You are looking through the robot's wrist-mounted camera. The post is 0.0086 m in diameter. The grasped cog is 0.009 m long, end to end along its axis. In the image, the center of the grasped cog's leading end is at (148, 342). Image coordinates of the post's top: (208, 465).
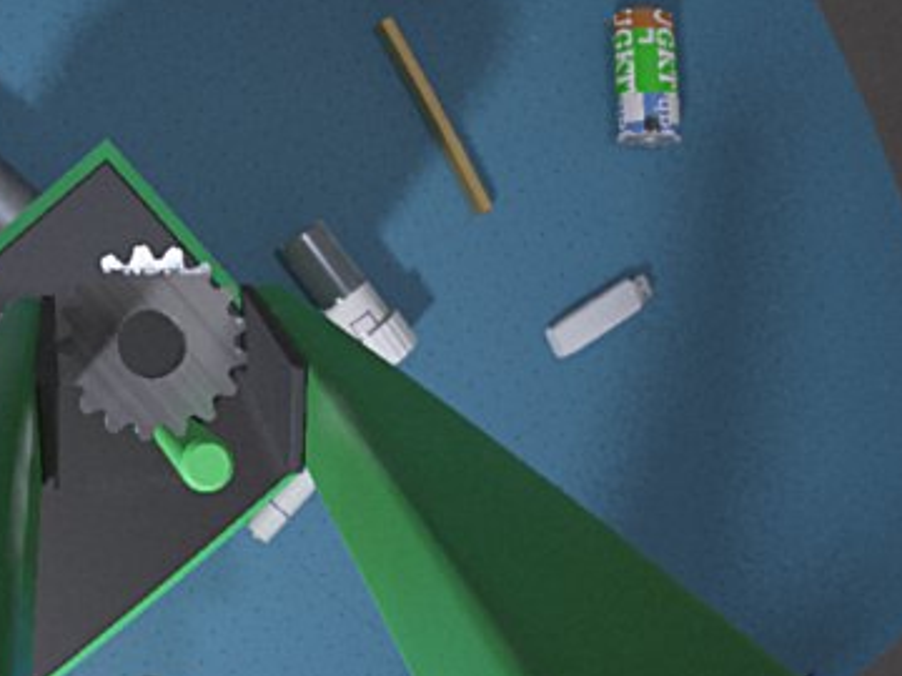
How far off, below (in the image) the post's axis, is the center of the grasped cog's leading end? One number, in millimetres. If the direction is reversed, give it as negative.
-19.4
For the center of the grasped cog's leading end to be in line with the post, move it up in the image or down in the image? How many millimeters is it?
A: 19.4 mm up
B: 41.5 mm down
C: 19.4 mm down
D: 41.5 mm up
C
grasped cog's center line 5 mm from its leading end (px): (150, 343)
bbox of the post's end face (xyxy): [186, 444, 228, 485]
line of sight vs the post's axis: 11°
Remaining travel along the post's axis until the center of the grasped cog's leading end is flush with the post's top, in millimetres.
Hard to tell from nearly end-on: probably 2 to 20 mm. A side view would settle it.
